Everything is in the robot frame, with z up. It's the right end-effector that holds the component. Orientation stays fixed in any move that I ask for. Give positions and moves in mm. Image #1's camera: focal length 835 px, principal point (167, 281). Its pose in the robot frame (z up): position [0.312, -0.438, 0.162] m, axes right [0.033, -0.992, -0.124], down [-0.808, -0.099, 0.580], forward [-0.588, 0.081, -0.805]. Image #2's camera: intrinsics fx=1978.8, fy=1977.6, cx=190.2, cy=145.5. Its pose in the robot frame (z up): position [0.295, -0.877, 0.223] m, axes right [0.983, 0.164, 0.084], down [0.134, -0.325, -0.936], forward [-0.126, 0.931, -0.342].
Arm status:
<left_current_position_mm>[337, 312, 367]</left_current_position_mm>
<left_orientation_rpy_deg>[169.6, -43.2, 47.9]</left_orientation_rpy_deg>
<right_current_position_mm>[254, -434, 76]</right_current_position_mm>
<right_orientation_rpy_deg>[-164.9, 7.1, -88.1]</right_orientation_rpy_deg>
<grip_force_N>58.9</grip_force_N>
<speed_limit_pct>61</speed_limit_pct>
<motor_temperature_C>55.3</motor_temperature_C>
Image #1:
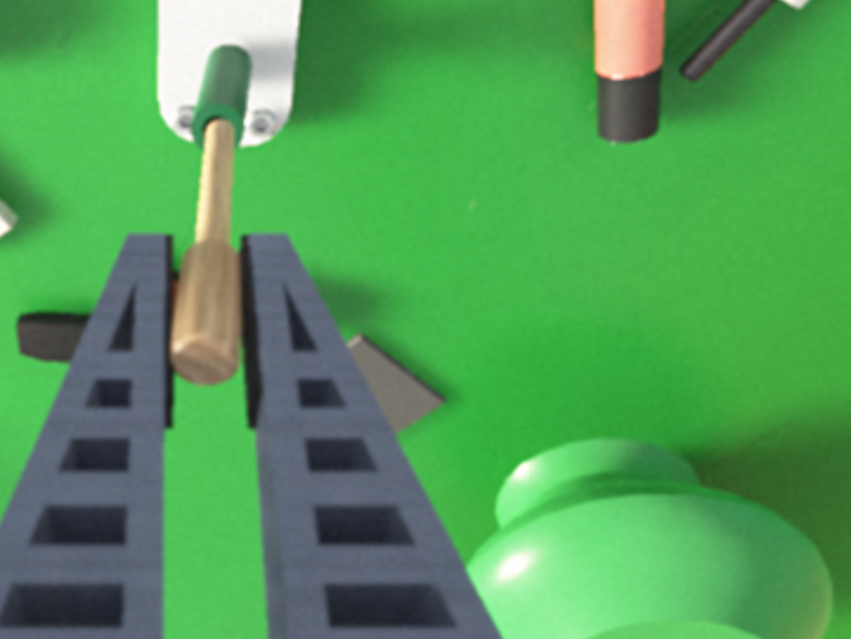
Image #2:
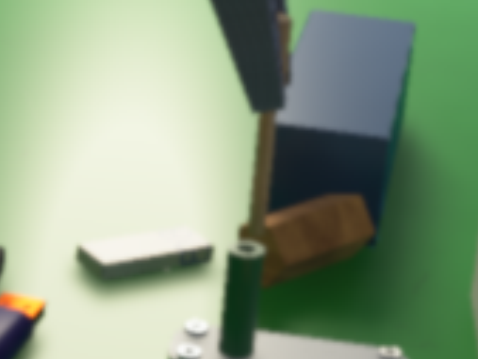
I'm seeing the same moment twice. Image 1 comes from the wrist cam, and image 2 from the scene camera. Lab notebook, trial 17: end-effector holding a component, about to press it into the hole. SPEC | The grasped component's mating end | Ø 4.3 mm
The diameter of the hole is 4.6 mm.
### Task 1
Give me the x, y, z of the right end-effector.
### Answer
[254, -434, 76]

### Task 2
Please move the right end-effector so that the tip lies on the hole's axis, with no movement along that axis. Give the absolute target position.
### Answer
[252, -433, 76]
